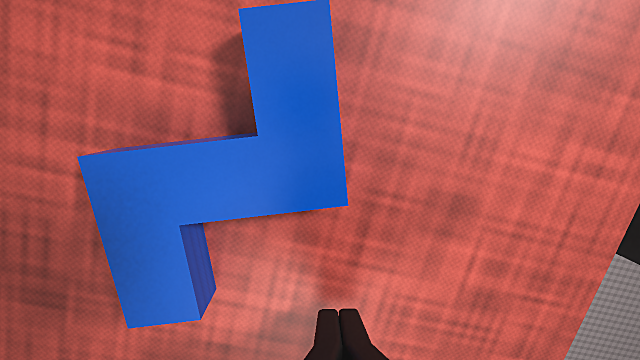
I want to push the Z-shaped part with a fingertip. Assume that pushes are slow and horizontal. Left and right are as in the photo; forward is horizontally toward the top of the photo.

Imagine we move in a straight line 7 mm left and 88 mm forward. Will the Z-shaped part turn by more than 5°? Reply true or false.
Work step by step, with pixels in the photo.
The push goes from (337, 328) to (317, 84).
In the photo, it goes mostly up.
The center of mass is at (225, 175). Projected to the push's height, it's at (221, 178).
The push's line passes right of the center of mass.
Pushing up, right of the center of mass, turns it counterclockwise.
Answer: true

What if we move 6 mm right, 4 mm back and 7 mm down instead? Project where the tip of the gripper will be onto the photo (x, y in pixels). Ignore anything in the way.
(352, 324)
